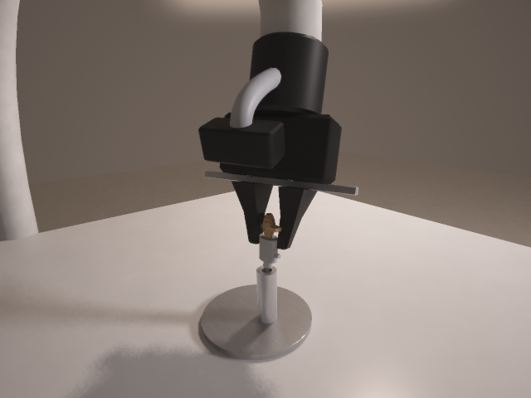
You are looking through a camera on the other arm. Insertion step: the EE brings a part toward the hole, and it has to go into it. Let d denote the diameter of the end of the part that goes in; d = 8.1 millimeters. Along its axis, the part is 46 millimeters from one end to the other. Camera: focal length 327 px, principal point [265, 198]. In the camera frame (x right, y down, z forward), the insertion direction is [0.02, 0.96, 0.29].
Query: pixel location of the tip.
[268, 266]
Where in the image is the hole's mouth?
[266, 270]
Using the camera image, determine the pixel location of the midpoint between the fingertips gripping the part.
[269, 245]
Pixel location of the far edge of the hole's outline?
[266, 267]
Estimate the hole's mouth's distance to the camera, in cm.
28.3 cm
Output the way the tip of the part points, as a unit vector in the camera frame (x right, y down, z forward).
[-0.02, 0.97, 0.26]
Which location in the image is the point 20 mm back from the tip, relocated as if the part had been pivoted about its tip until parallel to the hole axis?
[267, 244]
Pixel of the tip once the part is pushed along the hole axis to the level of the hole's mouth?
[268, 270]
